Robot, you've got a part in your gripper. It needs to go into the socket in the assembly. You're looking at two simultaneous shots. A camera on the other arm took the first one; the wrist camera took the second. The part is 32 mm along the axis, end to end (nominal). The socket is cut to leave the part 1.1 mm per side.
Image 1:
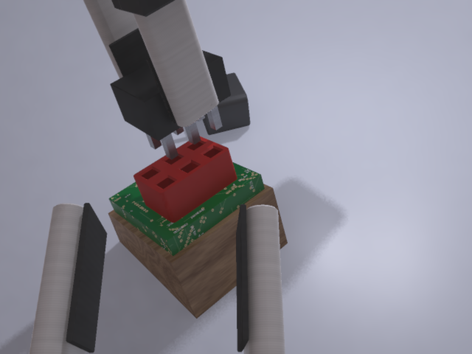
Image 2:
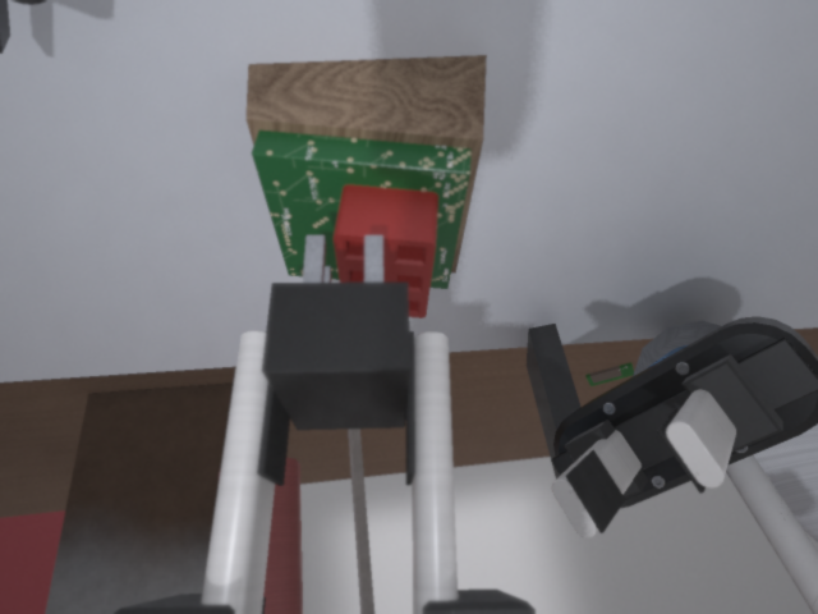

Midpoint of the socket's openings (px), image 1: (180, 162)
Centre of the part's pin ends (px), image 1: (186, 136)
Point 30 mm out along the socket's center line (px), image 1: (157, 96)
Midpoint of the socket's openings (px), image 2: (384, 281)
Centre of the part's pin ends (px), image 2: (349, 271)
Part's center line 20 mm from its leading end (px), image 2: (346, 351)
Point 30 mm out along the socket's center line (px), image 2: (371, 394)
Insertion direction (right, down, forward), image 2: [0.07, -0.86, 0.51]
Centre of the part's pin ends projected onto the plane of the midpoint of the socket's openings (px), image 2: (351, 254)
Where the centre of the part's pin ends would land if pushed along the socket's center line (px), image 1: (189, 145)

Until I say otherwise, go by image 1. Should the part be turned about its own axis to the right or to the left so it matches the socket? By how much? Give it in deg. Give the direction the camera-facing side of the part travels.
0°

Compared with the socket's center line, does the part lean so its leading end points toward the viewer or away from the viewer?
Away

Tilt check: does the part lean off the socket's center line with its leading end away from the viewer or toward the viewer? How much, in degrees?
6° away

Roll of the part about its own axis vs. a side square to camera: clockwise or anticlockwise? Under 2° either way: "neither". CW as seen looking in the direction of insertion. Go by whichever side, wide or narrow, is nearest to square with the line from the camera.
Anticlockwise

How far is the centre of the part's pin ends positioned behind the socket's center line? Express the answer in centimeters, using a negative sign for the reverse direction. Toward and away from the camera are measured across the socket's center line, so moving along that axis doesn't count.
1.14

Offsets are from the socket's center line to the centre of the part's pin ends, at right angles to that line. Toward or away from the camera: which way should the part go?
Toward the camera

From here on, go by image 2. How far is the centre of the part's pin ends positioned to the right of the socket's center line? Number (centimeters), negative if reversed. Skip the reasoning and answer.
-0.88

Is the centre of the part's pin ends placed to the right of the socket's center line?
No
